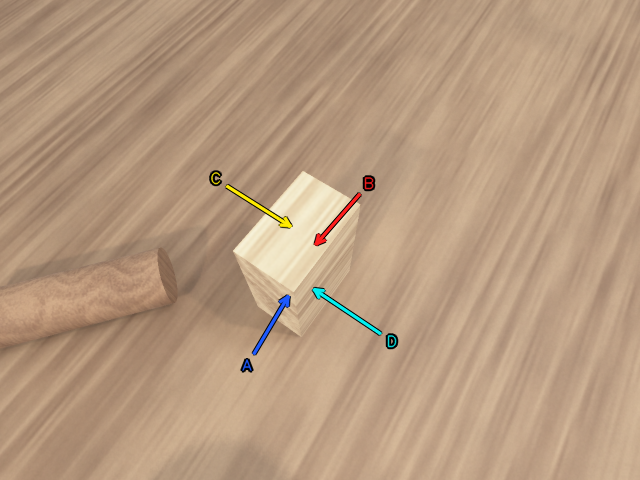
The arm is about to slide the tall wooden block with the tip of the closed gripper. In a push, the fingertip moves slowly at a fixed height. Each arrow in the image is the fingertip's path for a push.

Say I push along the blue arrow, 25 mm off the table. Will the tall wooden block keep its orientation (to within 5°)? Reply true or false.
true

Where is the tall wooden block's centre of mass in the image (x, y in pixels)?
[302, 262]
